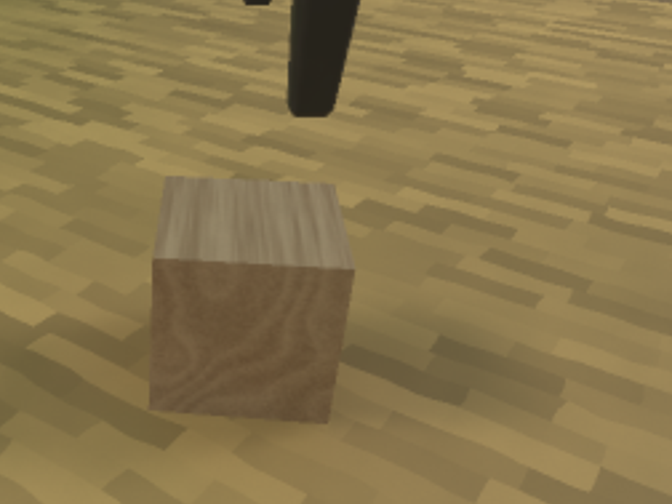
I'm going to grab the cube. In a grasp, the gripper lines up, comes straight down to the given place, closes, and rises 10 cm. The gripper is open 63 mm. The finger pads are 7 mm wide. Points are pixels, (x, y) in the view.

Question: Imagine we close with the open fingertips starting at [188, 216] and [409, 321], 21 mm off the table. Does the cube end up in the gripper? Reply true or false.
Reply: false
